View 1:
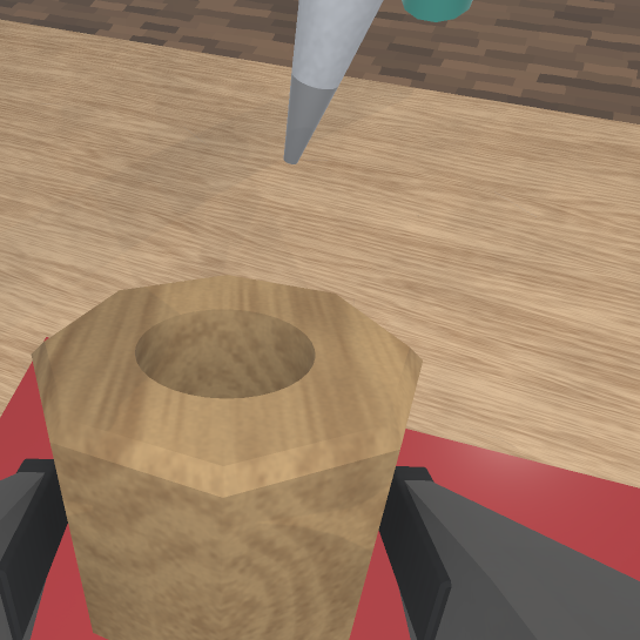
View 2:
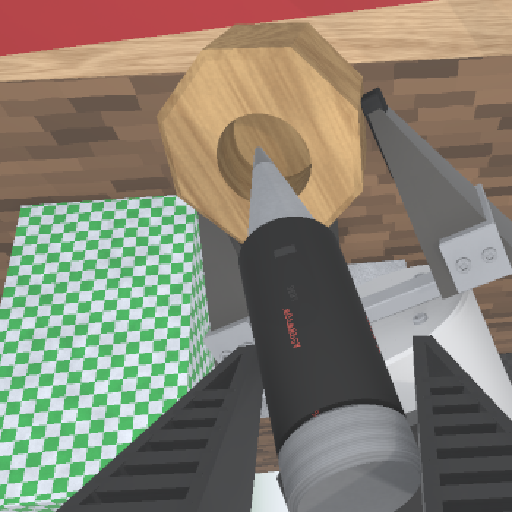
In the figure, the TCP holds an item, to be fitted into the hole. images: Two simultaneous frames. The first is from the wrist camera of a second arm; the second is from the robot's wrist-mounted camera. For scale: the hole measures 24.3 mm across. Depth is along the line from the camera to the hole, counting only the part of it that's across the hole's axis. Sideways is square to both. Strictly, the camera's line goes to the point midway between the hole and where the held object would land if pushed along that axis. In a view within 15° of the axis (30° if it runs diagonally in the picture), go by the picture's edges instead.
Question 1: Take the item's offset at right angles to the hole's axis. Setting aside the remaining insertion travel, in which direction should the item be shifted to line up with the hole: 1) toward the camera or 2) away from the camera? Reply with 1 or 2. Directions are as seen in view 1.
1
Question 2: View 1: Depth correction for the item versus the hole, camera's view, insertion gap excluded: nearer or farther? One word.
nearer
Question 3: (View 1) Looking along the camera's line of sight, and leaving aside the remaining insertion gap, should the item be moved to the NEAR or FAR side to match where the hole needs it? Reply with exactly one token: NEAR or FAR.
NEAR
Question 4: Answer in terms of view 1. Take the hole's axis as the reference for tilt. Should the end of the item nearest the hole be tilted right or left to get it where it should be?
right
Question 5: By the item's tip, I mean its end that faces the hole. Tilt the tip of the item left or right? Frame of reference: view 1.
Right
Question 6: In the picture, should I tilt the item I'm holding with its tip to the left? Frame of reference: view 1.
No
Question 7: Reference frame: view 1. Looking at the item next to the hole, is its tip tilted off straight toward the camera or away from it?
Its tip is tilted off away from the camera.
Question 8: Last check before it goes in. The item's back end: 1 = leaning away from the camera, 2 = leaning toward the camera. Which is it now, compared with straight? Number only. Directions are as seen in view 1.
2
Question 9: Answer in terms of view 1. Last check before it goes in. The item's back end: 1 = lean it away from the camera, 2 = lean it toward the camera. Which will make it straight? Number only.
1
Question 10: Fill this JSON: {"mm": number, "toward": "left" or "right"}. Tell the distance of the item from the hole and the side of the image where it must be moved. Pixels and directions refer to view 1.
{"mm": 7.2, "toward": "left"}
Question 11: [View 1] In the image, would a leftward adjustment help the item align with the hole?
Yes
